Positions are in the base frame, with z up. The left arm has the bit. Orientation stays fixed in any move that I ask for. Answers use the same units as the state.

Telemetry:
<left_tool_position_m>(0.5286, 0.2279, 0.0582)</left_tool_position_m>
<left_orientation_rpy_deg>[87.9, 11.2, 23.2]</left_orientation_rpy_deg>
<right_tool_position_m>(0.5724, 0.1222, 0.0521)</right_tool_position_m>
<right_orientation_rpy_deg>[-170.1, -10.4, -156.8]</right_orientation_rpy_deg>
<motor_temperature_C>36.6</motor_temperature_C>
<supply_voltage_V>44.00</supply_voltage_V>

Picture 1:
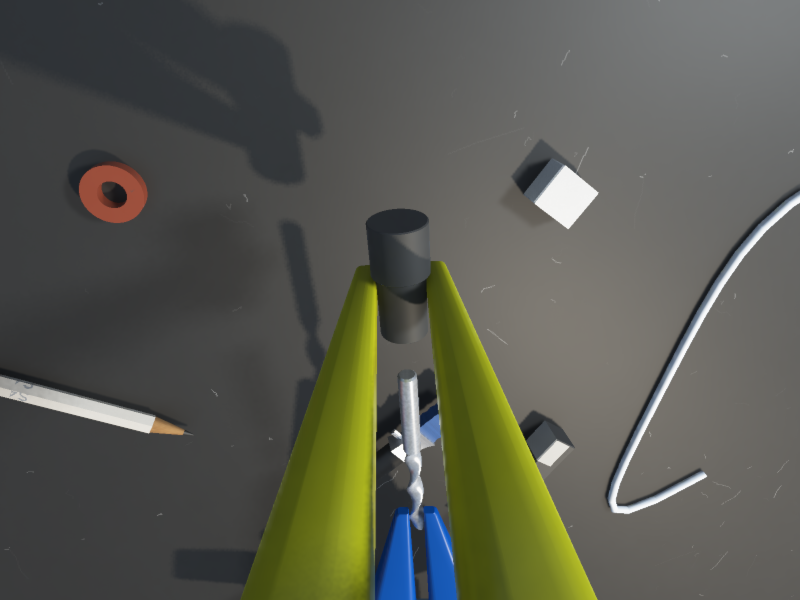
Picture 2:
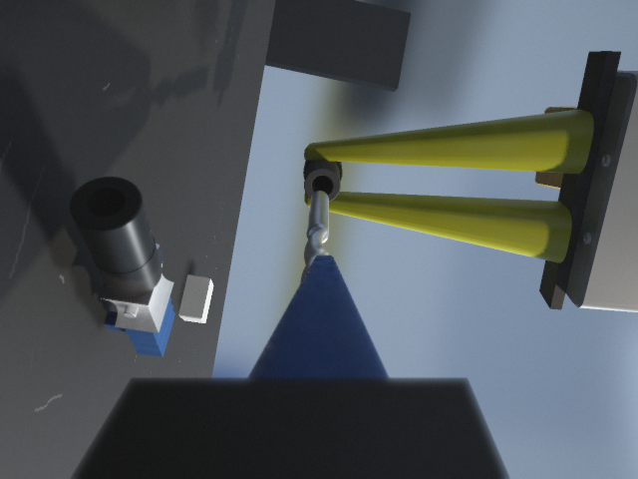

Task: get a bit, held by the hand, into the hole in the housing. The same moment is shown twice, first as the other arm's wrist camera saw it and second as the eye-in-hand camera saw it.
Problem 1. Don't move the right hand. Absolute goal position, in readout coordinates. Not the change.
(0.5724, 0.1222, 0.0521)
